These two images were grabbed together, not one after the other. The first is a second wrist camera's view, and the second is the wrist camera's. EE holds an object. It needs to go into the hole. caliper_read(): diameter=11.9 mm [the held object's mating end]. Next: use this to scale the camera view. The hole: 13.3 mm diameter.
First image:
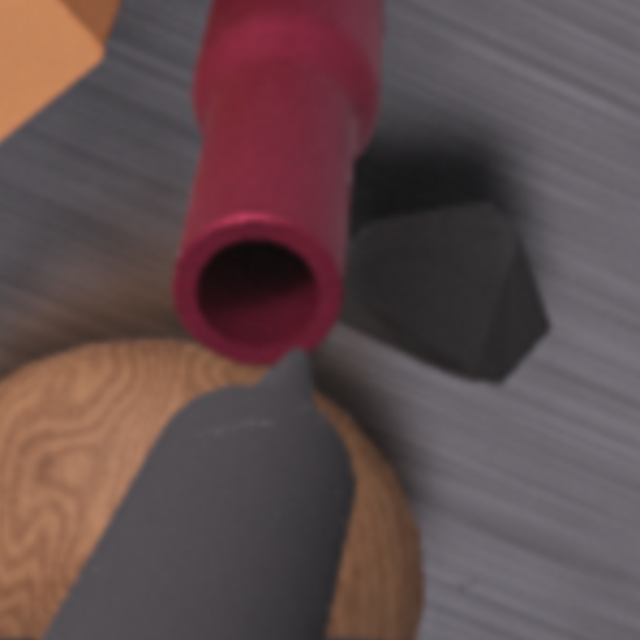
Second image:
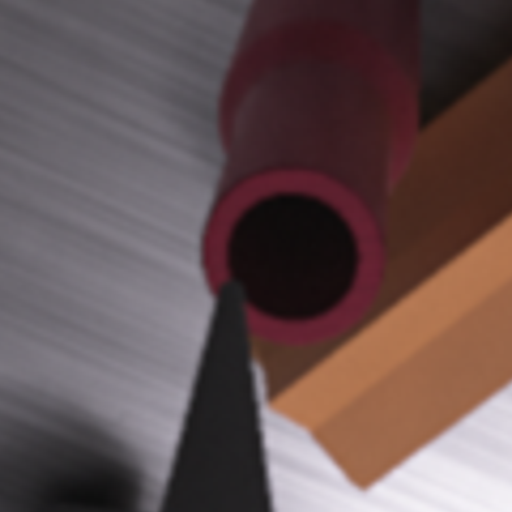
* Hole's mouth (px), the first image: (257,293)
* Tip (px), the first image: (298,359)
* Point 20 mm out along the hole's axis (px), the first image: (244,385)
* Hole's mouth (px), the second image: (292,257)
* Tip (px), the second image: (230,290)
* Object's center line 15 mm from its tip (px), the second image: (225,386)
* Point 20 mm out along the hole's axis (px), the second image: (280,324)
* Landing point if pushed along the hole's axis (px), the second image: (241,248)
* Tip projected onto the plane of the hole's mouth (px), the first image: (304,301)

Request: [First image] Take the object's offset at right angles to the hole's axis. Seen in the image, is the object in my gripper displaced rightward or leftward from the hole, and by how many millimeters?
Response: Rightward, 5.1 mm

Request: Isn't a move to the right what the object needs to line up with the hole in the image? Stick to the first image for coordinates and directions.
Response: No

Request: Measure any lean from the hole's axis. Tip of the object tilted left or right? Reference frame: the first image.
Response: Right

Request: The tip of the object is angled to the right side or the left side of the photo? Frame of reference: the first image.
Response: It is angled to the right side.

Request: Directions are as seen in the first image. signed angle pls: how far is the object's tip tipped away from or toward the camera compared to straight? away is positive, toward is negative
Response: +15°
